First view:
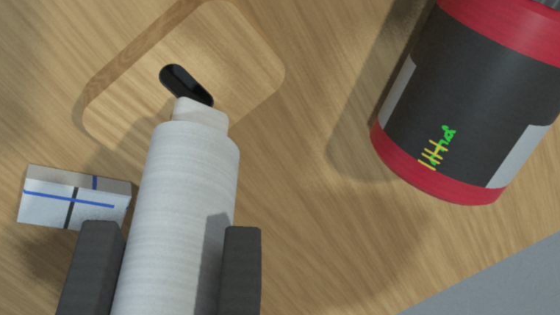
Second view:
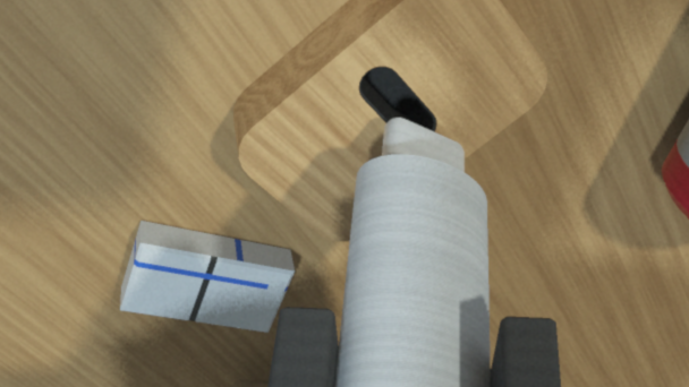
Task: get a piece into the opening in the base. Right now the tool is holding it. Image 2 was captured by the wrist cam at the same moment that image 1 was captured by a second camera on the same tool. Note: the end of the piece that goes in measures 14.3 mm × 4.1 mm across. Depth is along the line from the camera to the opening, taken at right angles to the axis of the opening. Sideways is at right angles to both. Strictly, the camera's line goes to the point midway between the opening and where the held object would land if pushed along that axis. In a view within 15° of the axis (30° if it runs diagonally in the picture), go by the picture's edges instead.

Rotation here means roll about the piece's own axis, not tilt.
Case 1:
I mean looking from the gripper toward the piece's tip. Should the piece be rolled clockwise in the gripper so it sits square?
No
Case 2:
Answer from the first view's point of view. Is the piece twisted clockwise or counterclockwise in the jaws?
Clockwise
